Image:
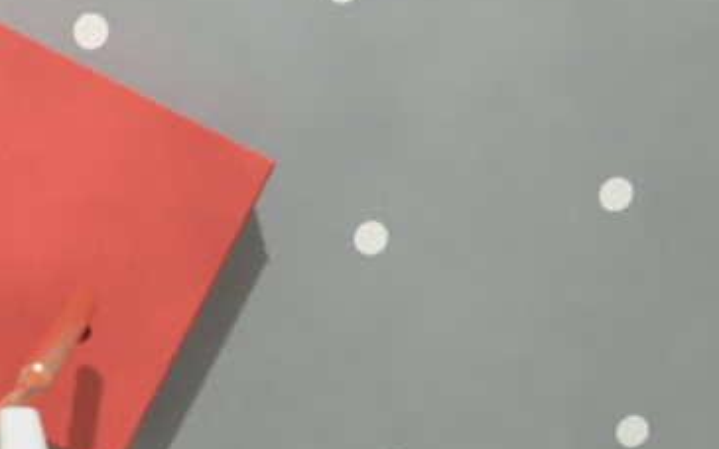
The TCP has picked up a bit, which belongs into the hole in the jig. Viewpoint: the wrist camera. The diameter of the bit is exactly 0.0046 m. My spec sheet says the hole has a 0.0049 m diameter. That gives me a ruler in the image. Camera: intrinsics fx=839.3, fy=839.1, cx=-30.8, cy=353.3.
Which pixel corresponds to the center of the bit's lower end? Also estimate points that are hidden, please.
[85, 303]
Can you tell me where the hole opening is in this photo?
[78, 332]
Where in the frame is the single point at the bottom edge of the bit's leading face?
[85, 313]
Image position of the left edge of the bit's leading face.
[74, 301]
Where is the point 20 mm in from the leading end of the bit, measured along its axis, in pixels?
[52, 352]
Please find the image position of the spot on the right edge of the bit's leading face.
[96, 304]
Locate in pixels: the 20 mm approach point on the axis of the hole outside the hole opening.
[94, 346]
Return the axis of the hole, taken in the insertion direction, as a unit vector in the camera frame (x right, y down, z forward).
[0.00, -0.14, 0.99]
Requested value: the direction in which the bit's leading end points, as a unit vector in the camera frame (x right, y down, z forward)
[0.36, -0.42, 0.84]
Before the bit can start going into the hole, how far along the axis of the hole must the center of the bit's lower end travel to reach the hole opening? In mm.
Can't tell exactly from nearly end-on: probably 10 to 26 mm. A side view would help.
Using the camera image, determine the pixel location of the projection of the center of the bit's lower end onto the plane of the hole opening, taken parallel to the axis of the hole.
[75, 297]
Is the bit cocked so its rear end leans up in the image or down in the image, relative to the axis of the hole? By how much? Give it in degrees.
17° down
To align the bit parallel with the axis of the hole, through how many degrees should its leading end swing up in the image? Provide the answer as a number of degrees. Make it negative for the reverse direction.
-17
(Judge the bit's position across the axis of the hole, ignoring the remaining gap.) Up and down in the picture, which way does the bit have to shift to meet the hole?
Down
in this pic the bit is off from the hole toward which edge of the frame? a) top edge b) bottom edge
a
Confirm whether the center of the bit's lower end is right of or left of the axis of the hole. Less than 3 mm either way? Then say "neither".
neither
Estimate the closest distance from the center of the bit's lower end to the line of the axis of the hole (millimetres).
6
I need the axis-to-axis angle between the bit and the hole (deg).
28
